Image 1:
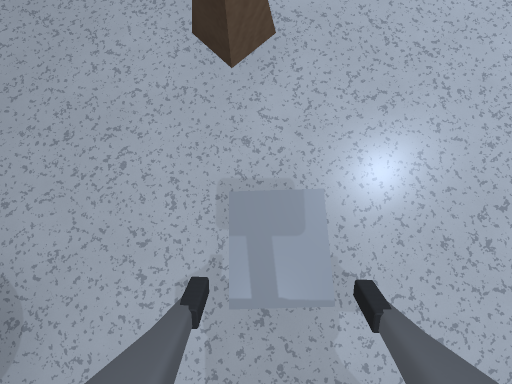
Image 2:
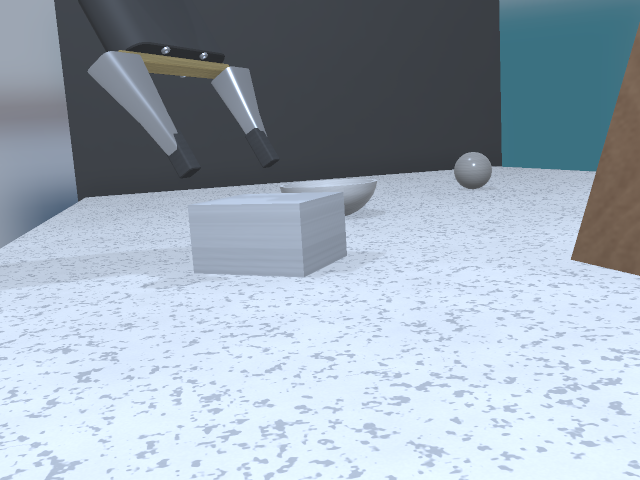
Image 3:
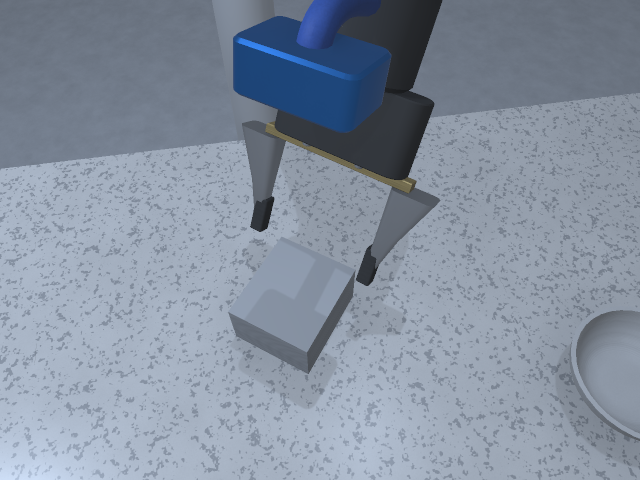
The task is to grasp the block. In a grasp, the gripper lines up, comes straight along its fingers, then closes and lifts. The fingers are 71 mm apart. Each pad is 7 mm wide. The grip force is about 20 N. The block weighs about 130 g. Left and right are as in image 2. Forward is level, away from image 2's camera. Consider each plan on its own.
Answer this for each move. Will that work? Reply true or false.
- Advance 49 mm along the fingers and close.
true
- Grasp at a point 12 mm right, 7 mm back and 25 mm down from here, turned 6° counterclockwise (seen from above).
true
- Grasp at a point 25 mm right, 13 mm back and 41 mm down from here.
true
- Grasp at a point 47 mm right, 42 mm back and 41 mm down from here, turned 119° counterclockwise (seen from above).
false
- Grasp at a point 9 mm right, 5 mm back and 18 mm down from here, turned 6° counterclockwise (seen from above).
true
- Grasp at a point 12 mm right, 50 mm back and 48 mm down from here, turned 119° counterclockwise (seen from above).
false
